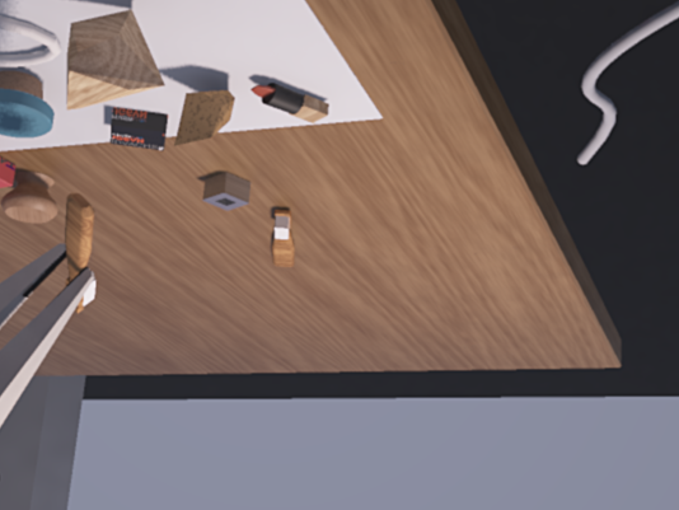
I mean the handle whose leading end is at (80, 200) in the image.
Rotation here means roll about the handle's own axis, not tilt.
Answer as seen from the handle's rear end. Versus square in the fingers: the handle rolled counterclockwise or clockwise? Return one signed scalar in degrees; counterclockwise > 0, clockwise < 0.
-2
